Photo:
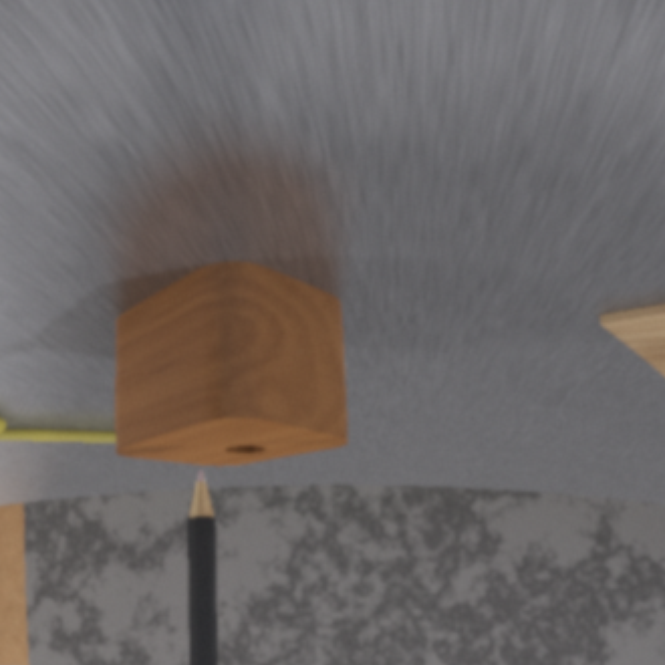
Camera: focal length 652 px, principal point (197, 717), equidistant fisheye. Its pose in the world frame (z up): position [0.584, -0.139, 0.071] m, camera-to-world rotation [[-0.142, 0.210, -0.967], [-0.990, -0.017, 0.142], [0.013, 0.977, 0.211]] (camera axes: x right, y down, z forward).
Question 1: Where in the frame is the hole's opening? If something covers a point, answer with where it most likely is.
(245, 449)
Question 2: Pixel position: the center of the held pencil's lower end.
(201, 470)
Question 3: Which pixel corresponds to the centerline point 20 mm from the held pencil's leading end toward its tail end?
(202, 549)
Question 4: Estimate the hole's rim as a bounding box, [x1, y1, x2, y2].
[224, 445, 266, 453]
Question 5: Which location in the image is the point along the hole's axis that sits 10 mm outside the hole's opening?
(246, 486)
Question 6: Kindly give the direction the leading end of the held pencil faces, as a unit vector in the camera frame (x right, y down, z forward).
[-0.01, -0.98, -0.21]
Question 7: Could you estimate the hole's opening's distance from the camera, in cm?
17.3 cm
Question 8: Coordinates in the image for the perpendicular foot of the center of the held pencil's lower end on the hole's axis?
(246, 474)
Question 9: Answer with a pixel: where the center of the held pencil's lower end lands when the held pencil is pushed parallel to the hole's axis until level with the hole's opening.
(200, 444)
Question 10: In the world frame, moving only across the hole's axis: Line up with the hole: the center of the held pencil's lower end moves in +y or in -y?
-y
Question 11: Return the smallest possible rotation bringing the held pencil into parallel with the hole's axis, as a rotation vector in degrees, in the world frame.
[0, 0, 0]
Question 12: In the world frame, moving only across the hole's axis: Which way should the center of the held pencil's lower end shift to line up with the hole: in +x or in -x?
-x
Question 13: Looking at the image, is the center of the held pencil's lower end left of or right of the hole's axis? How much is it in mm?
11.3 mm left
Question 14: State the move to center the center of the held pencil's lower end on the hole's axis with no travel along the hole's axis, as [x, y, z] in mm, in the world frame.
[-8.4, -10.5, 0.0]
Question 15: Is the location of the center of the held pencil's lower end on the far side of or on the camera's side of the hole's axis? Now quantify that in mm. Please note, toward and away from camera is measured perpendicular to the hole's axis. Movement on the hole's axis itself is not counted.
Can't tell exactly from this view: probably between 13.0 mm to the camera's side and 1.0 mm to the camera's side. A closer look or another angle would help.
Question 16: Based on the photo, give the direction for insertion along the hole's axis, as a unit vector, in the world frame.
[0.00, 0.00, -1.00]
